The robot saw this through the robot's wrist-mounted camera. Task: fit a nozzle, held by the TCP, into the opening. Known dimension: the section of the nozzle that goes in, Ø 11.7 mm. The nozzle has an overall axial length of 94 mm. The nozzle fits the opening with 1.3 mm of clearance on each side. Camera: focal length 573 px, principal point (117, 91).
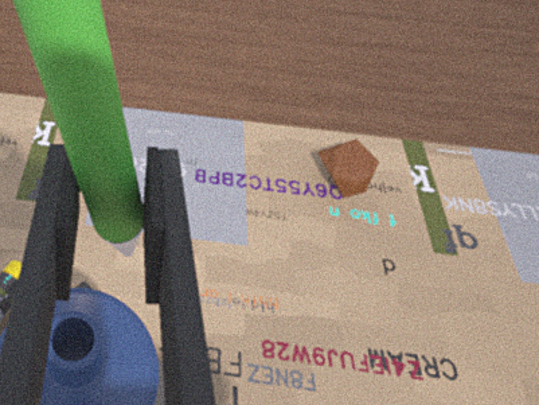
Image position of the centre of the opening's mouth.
(73, 338)
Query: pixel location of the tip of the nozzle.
(128, 252)
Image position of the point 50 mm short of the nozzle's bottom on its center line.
(94, 133)
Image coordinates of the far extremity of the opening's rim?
(73, 317)
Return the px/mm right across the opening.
3.0
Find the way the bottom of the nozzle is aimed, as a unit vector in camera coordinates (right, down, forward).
[0.14, 0.65, 0.74]
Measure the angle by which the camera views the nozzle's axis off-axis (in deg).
26°
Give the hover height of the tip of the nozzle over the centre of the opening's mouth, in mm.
62 mm
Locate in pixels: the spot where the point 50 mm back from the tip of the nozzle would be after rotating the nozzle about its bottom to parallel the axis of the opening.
(140, 120)
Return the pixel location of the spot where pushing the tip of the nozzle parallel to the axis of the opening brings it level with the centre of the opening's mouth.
(120, 347)
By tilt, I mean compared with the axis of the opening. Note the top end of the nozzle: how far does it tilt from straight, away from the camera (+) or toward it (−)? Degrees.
-3°
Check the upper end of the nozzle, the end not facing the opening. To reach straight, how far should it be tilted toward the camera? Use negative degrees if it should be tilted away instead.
-3°
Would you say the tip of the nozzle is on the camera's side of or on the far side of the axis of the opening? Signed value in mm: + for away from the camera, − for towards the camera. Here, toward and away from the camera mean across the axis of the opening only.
-3
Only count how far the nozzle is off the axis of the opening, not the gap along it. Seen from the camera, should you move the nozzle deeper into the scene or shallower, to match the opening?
Deeper
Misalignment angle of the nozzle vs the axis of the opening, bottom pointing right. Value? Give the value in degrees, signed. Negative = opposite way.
10
